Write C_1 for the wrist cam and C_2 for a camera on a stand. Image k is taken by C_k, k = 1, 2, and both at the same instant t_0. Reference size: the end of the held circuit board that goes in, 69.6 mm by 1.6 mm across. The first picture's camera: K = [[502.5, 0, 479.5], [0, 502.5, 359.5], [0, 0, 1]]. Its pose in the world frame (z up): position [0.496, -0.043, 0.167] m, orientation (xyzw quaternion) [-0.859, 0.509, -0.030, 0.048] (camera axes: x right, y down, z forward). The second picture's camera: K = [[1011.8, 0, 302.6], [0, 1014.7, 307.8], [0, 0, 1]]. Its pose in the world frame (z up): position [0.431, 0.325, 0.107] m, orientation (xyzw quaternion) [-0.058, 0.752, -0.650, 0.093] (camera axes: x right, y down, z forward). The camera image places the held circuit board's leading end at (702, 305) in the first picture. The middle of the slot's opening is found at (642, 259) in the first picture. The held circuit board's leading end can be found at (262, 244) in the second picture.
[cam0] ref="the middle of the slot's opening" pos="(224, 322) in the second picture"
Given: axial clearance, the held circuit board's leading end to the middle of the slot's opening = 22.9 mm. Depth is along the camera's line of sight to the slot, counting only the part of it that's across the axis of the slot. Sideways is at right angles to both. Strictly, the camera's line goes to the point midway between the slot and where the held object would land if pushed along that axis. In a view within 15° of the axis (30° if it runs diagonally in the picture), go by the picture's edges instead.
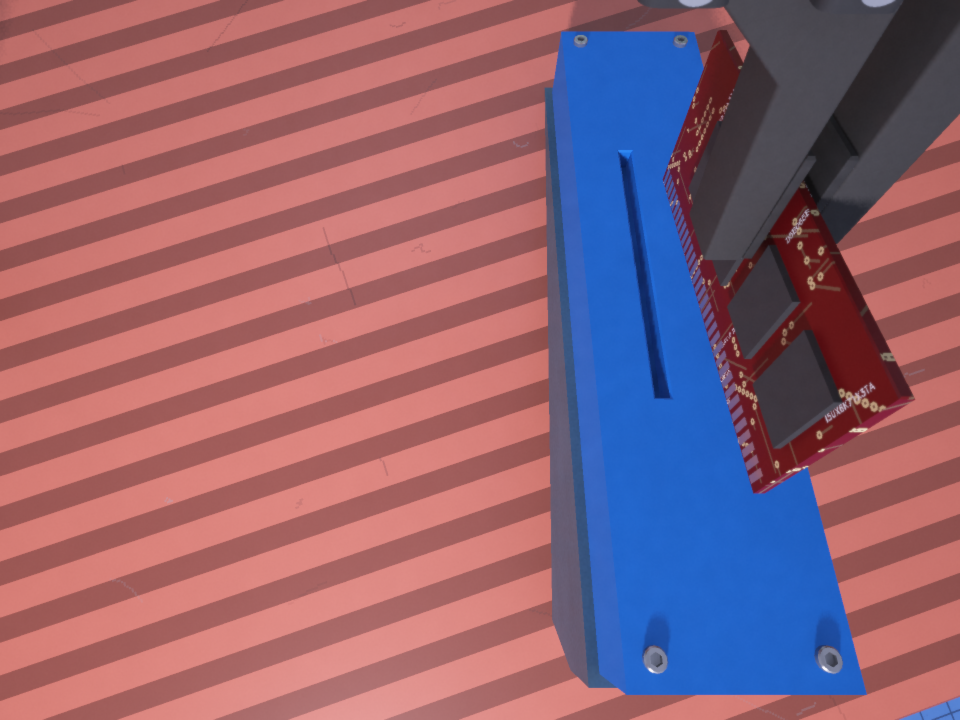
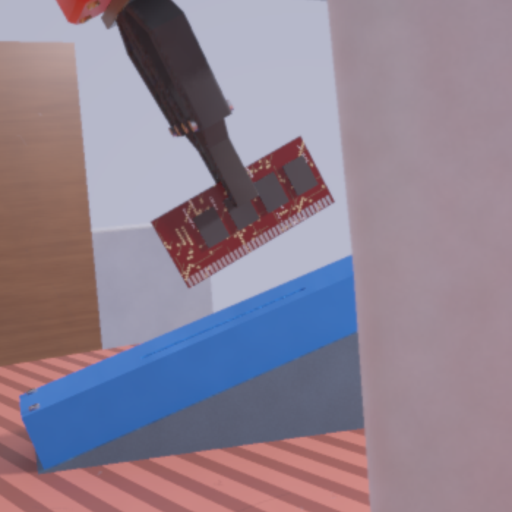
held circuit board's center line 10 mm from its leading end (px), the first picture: (725, 268)
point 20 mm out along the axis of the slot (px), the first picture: (670, 204)
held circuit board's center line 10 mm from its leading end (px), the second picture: (251, 223)
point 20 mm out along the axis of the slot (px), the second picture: (206, 276)
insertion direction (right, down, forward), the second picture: [0.34, 0.92, 0.21]
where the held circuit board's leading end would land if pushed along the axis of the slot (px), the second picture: (282, 297)
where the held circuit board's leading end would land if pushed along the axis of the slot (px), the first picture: (661, 356)
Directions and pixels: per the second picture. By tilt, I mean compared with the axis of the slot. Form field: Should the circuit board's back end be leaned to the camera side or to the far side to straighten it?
The back end should be leaned 2° to the far side.
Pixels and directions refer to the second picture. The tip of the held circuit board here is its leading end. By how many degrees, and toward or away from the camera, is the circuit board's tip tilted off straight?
2 degrees, away from the camera.
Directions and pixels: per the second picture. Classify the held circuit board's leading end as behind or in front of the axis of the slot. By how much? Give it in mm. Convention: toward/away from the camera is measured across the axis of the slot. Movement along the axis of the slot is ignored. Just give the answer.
5.6 mm behind
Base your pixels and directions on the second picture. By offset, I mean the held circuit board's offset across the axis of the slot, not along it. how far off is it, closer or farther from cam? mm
farther, 5.6 mm
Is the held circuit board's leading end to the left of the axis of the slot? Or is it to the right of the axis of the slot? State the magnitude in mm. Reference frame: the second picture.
25.4 mm right
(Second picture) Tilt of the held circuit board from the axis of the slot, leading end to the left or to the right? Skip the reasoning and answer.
right
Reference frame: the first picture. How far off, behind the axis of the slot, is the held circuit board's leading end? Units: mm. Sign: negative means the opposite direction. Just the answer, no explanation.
-20.9
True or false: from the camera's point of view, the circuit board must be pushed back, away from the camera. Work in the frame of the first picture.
True
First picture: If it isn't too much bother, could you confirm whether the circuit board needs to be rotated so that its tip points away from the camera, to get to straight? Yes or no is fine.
Yes
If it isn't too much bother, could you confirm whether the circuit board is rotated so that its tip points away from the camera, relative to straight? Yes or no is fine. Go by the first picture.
No
